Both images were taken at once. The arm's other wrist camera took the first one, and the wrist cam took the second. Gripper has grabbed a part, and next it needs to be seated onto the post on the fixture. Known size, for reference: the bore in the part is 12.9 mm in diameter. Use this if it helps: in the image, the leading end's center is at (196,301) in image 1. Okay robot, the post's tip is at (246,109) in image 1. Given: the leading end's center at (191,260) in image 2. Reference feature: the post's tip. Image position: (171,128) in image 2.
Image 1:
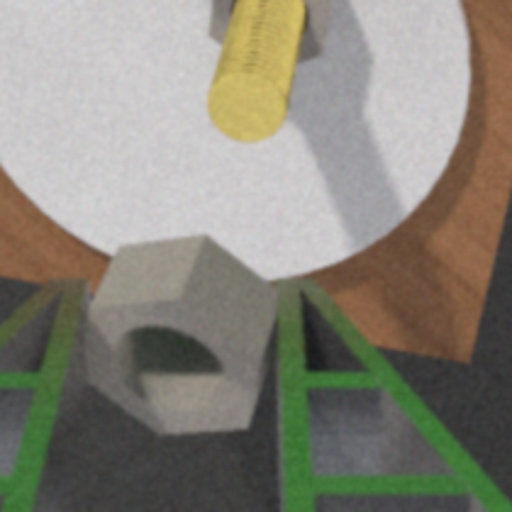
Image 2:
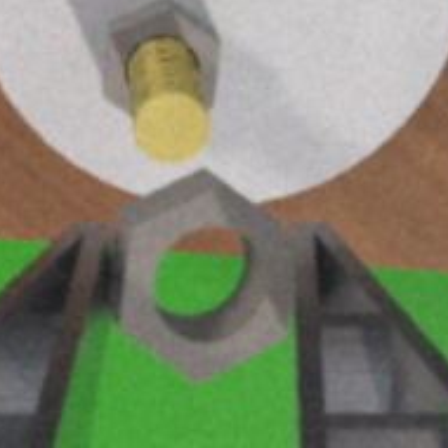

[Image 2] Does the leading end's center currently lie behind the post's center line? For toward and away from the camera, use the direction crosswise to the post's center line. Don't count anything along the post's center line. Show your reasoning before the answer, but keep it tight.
Image 2: leading end at (191,260), post at (171,128)
Image 1: leading end at (196,301), post at (246,109)
Let g be the gap along the axis, d the offset away from image 2's camera, and s the offset to the right in image 2
s ≈ -0.1 mm
In image 2 it looks 15.5 mm out along the axis: 0.32 g + 0.95 d = 15.5
In image 1 it looks 22.5 mm out along the axis: 0.51 g - 0.81 d + 0.3 s = 22.5
Solving: g = 45.7 mm, d = 0.9 mm
Answer: Yes
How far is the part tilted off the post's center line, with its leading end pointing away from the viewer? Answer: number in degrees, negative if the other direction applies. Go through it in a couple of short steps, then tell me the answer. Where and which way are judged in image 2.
Leading end at (191,260)
10 mm back along its center line: (209,284)
If it were straight, that would be at (197,297)
The difference has a component of 10.3 px toward the viewer
At about 8.46 px/mm, that's 10.3 / 8.46 = 1.2 mm
Its tail end leans asin(1.2 / 10) = 7° that way, so its leading end points away from the viewer
Answer: 7
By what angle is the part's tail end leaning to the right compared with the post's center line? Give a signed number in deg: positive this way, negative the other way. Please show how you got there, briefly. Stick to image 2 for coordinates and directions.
Leading end at (191,260)
10 mm back along its center line: (209,284)
If it were straight, that would be at (197,297)
The difference has a component of 14.2 px to the right
At about 9.04 px/mm, that's 14.2 / 9.04 = 1.6 mm
Its tail end leans asin(1.6 / 10) = 9° that way, so its leading end points to the left
Answer: 9
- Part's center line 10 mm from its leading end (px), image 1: (169,367)
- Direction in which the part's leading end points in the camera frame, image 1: [0.26, -0.50, 0.83]
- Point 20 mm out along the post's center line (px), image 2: (178,176)
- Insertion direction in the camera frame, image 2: [-0.12, -0.15, 0.98]
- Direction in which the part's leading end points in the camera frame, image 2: [-0.26, 0.00, 0.97]
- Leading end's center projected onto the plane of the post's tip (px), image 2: (171,134)
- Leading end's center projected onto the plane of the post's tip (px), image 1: (246,103)
